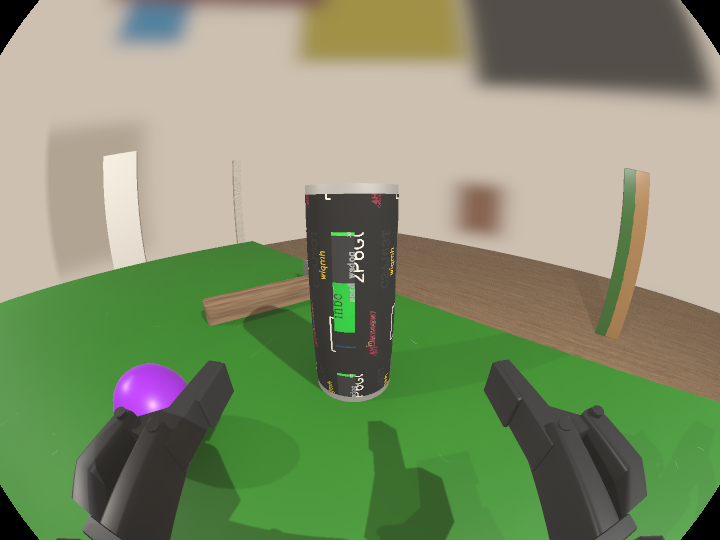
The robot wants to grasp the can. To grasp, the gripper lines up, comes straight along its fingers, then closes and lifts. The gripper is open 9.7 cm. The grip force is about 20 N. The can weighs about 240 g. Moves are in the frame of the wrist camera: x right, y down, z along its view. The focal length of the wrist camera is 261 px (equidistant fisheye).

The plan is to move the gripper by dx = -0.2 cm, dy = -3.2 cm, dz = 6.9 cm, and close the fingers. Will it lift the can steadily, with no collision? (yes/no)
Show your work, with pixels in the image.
Open fingertips: (275, 283) and (435, 282)
Their height above the table: 7.7 cm
Way in: clear.
The fingers overlap it by 2.0 cm from their tips.
Width at the pads: 5.0 cm
Once gripped, the pads press on it about 15° from head-on.
Weight: about 240 g
Center of mass: (352, 294)
The pads can hold that.
Answer: yes
